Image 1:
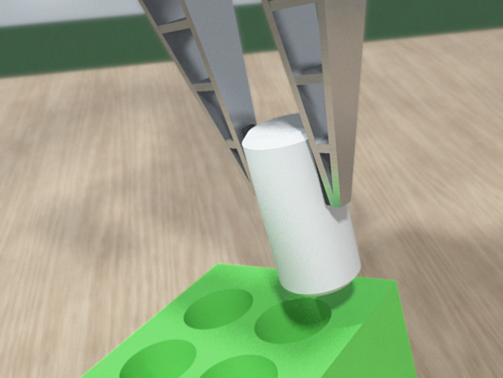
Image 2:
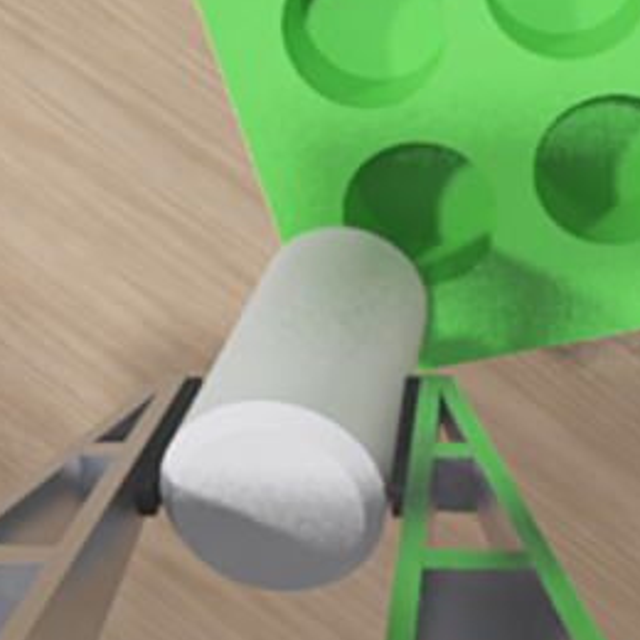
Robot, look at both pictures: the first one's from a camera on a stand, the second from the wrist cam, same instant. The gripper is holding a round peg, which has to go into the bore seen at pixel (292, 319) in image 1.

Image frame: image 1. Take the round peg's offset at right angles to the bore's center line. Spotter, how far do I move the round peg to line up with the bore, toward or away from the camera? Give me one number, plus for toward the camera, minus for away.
-3.6 mm

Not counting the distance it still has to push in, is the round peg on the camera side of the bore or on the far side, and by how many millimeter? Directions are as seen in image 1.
On the camera side, 3.6 mm.

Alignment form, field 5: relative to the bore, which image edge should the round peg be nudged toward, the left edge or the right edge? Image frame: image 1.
Left edge

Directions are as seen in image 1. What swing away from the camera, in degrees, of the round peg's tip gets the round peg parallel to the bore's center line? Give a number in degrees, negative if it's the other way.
-1.1
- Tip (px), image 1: (321, 277)
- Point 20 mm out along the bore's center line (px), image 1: (276, 263)
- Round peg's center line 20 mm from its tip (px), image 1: (306, 216)
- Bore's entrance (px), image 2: (419, 215)
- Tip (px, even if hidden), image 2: (345, 297)
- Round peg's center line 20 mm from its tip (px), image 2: (319, 370)
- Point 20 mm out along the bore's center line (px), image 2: (407, 273)
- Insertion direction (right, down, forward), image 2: [0.08, -0.35, 0.93]
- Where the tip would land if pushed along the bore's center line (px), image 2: (358, 257)
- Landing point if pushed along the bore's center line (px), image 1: (331, 315)
